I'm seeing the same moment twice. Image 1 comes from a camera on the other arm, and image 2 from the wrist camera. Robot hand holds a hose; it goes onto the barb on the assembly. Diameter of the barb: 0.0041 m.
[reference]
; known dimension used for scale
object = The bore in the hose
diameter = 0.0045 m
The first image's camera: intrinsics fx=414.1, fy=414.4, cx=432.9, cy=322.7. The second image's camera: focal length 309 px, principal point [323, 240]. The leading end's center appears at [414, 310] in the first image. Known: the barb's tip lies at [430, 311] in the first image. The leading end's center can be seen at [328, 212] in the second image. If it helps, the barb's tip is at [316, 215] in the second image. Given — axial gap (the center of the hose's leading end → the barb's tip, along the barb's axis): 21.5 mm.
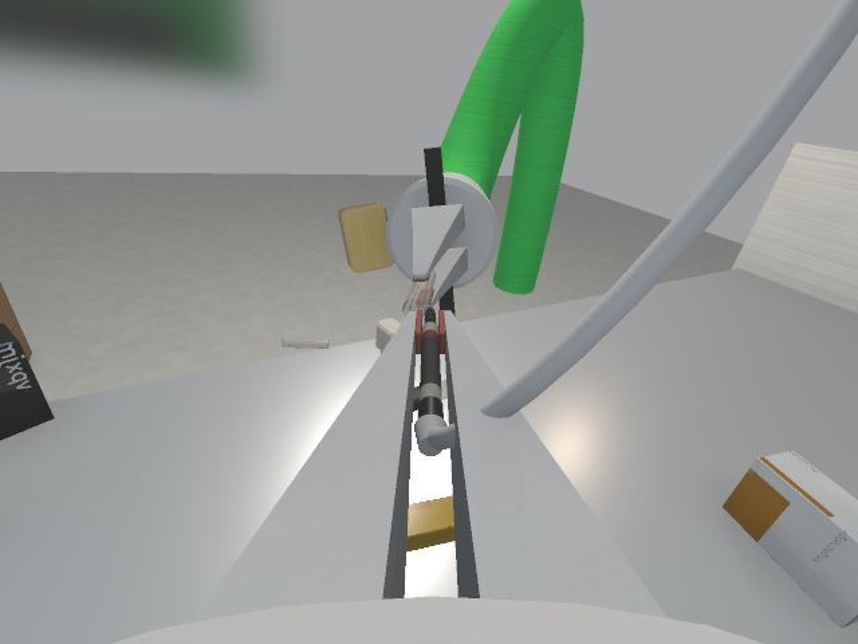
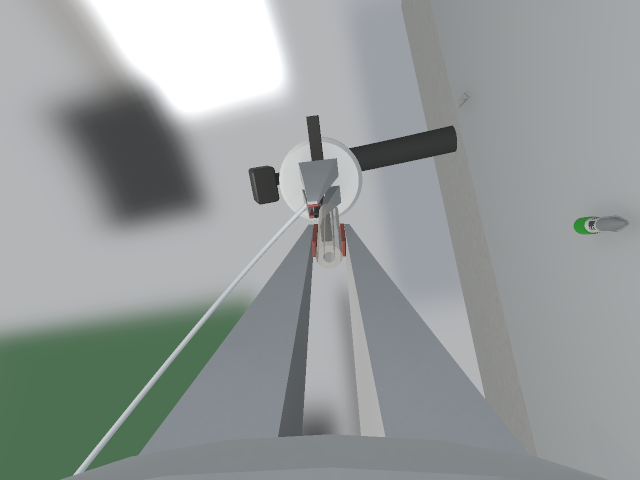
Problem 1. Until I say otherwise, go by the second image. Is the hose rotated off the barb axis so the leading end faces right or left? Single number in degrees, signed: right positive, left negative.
-1

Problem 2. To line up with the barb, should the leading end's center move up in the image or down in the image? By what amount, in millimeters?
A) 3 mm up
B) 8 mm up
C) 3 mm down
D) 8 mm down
D

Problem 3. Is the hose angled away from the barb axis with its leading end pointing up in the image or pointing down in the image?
up

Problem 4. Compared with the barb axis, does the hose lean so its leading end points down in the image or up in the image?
up
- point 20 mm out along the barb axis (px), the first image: [430, 292]
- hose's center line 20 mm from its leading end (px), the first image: [419, 293]
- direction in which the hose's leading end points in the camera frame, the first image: [-0.10, 0.41, -0.91]
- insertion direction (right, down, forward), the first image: [0.01, 0.41, -0.91]
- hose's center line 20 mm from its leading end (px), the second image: [328, 227]
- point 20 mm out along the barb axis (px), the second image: [314, 225]
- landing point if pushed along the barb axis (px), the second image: [329, 202]
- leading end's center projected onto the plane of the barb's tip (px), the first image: [412, 331]
